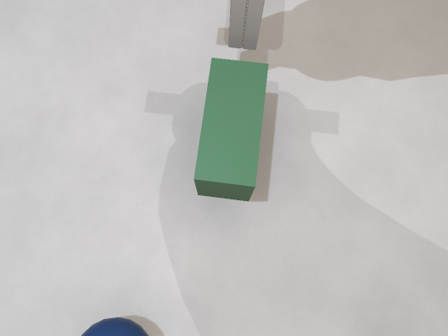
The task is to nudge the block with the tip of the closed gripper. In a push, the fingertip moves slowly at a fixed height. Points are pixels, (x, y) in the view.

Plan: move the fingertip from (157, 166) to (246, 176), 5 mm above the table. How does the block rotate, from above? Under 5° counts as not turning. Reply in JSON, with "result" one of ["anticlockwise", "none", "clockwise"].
{"result": "anticlockwise"}
